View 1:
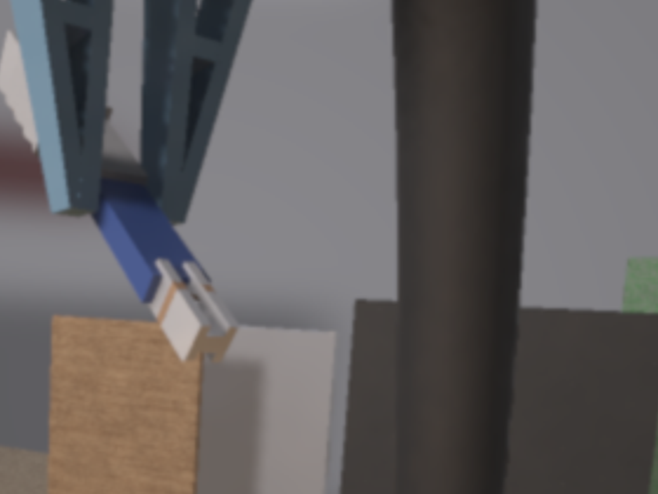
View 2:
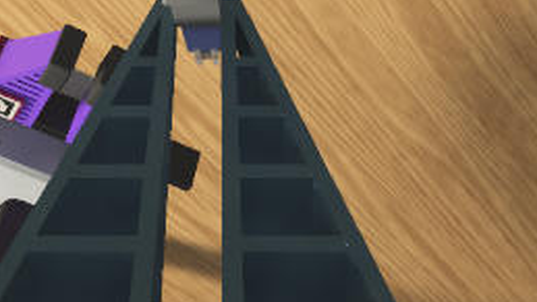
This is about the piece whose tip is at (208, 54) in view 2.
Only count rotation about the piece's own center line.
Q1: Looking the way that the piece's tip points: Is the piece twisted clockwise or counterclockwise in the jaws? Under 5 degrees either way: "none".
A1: none

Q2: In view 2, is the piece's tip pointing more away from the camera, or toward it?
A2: Away
